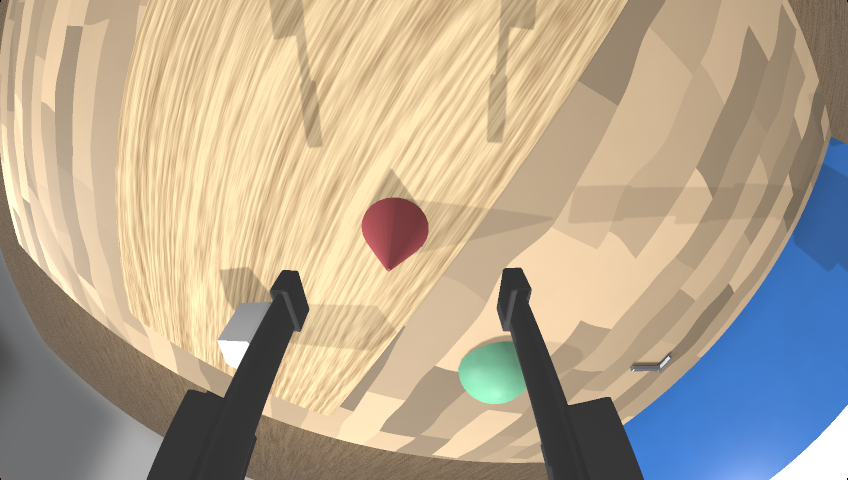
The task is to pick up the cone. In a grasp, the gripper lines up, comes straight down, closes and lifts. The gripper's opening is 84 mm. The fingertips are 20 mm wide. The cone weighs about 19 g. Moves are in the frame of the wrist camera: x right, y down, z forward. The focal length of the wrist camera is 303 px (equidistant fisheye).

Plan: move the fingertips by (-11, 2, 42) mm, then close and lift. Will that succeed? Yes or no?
No

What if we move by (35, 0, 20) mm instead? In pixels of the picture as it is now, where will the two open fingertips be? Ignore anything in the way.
(388, 286) and (554, 281)

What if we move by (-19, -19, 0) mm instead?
(266, 246) and (455, 244)
